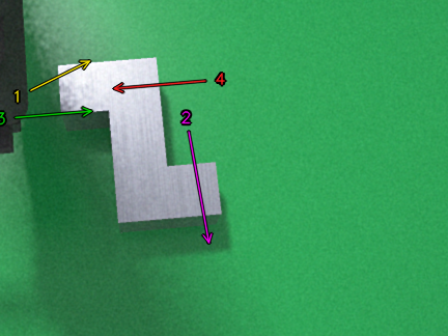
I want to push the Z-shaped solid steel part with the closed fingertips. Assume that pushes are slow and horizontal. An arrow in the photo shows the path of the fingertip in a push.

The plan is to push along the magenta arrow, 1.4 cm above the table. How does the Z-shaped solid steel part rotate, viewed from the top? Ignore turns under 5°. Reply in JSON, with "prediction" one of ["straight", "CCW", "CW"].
{"prediction": "CW"}

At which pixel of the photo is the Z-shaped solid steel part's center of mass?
(137, 146)

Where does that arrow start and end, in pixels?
From (188, 131) to (208, 242)
